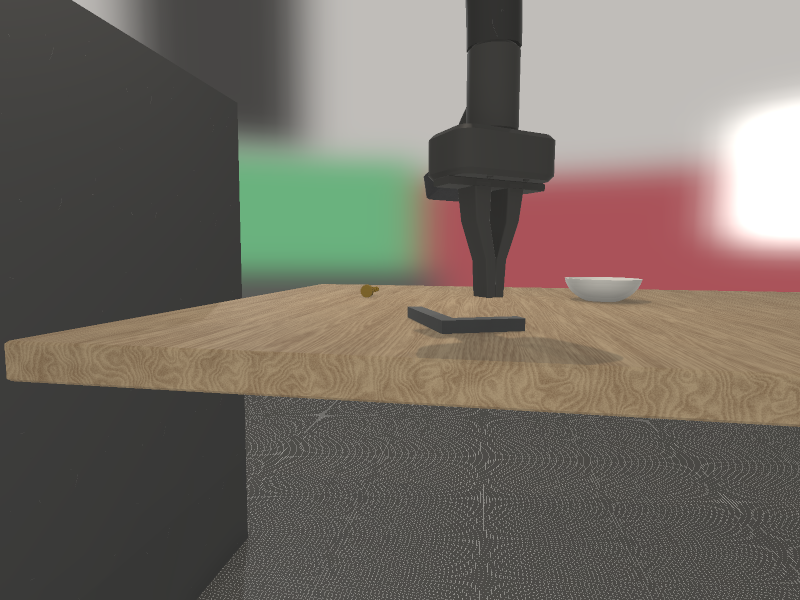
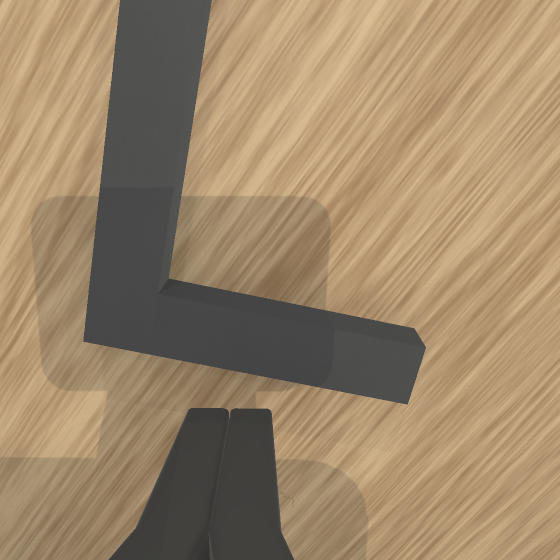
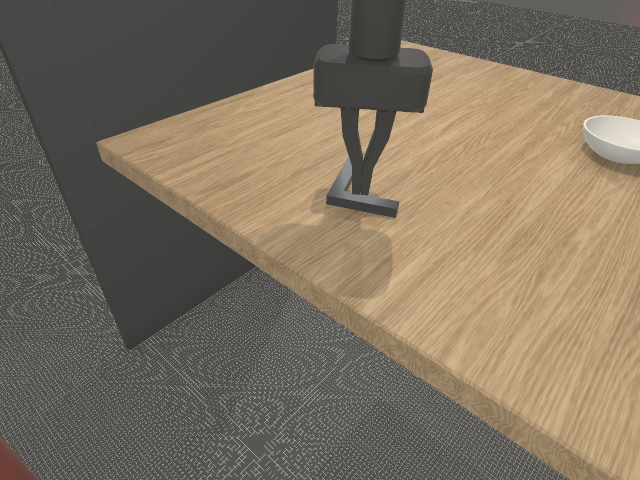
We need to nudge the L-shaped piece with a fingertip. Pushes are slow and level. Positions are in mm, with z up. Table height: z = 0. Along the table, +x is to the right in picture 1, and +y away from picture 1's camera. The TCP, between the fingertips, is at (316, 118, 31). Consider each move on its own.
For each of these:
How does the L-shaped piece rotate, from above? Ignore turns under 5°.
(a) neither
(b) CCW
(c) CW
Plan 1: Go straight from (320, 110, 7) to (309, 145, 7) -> b
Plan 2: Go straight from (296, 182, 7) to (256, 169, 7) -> b
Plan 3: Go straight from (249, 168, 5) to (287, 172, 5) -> c
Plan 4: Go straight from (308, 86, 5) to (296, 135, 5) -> a
